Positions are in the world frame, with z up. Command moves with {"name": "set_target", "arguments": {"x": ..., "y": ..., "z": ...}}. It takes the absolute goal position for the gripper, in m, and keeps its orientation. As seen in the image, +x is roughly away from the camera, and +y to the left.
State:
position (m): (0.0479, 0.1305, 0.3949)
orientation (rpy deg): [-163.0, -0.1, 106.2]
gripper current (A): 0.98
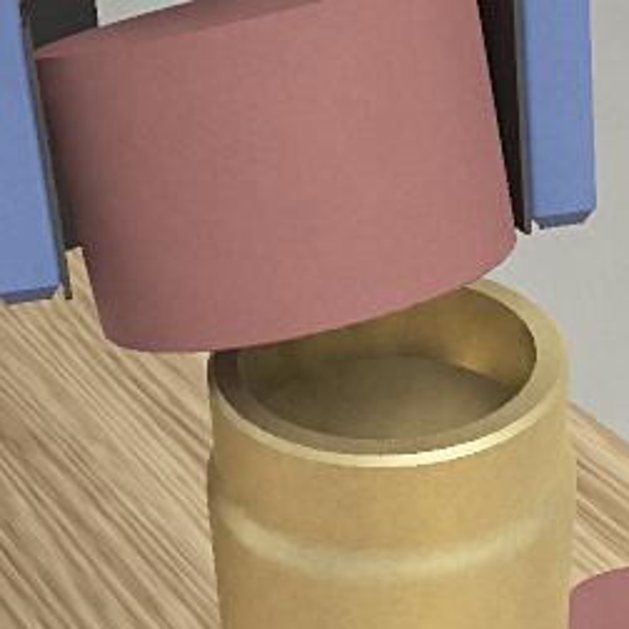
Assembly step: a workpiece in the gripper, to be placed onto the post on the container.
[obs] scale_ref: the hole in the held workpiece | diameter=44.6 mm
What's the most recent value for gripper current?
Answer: 0.98 A
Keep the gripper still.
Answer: {"name": "set_target", "arguments": {"x": 0.0479, "y": 0.1305, "z": 0.3949}}
